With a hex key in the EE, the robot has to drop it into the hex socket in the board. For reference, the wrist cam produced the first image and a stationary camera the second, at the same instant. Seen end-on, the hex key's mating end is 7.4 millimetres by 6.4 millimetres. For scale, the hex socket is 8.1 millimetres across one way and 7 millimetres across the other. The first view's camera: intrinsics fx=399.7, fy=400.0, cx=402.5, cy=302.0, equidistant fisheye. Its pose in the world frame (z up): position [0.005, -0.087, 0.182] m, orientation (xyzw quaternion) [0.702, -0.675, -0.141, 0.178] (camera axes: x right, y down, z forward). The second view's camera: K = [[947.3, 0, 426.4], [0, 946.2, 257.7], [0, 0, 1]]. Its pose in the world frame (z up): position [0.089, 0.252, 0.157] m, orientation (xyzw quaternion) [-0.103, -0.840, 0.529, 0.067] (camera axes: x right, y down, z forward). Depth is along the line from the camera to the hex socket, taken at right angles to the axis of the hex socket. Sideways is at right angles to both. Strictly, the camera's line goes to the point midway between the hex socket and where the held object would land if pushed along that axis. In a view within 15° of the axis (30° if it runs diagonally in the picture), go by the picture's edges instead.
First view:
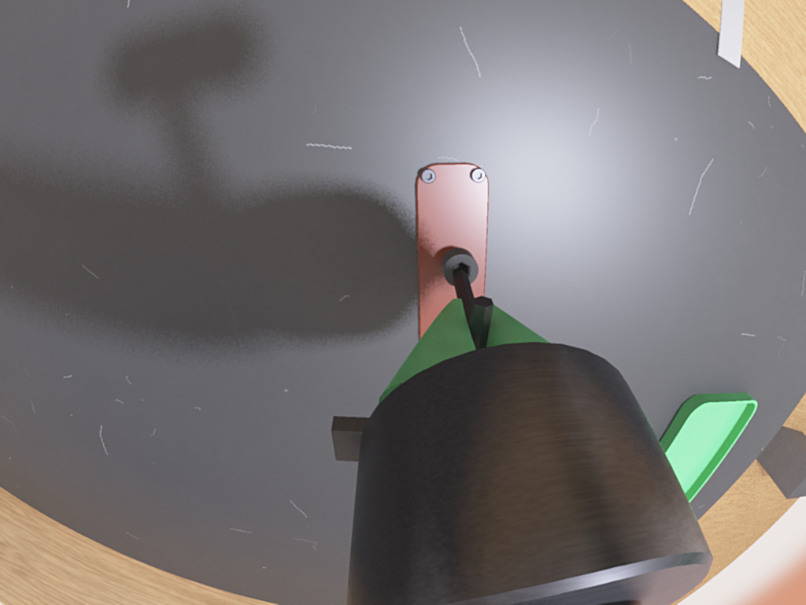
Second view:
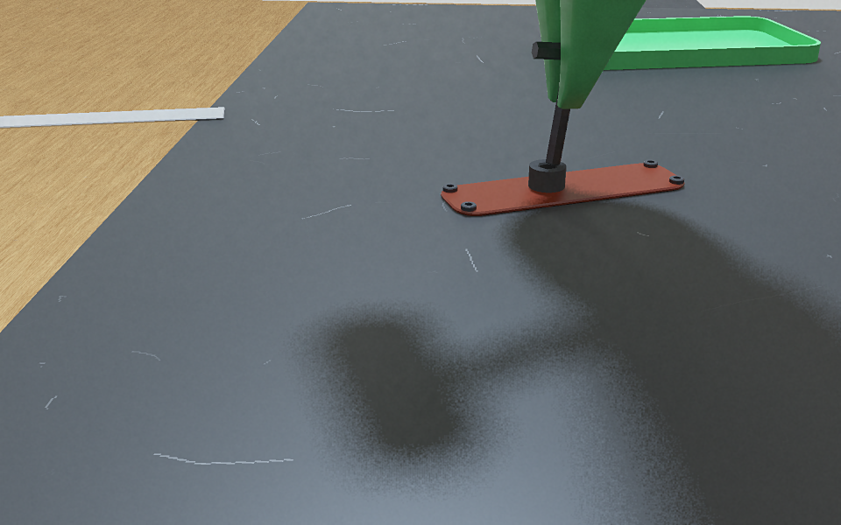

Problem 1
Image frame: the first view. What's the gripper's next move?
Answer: Tilt the hex key's tail end 5° to the right and 4° nearer to the camera, pivoting on its tip. Twist it 3° anticlockwise, as seen from its tail end. Shift the hex key 1.5 mm to the right and 1.6 mm nearer to the camera. Then slide it straight in.
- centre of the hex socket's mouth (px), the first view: (461, 271)
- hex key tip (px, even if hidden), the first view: (460, 276)
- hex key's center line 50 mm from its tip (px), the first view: (476, 342)
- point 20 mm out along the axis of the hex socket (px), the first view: (469, 288)
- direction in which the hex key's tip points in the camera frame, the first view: [0.00, -0.53, 0.85]
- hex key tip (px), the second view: (552, 162)
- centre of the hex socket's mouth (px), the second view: (547, 165)
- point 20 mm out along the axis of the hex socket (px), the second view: (550, 122)
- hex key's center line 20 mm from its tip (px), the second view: (560, 120)
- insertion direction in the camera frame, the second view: [0.00, 0.90, 0.43]
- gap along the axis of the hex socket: 1.4 mm
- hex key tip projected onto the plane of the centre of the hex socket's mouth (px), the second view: (552, 165)
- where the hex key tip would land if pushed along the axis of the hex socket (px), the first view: (459, 275)
